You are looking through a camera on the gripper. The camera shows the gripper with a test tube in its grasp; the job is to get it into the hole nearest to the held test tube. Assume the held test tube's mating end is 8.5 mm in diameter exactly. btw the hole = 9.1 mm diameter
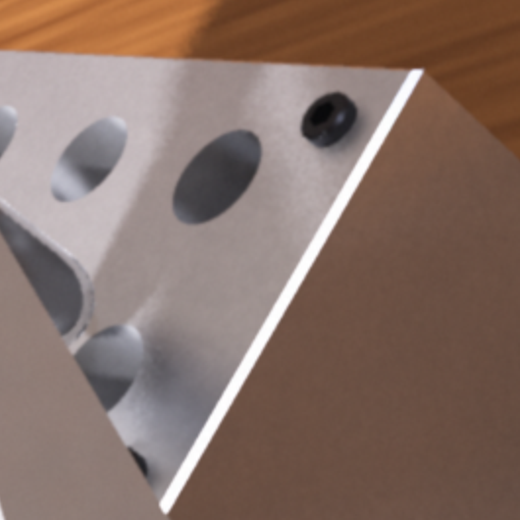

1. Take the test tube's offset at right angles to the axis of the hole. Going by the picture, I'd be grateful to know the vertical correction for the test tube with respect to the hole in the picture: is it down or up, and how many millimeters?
Down, 2 mm
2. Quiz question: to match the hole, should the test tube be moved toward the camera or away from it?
Toward it
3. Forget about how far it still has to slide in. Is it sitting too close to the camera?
No
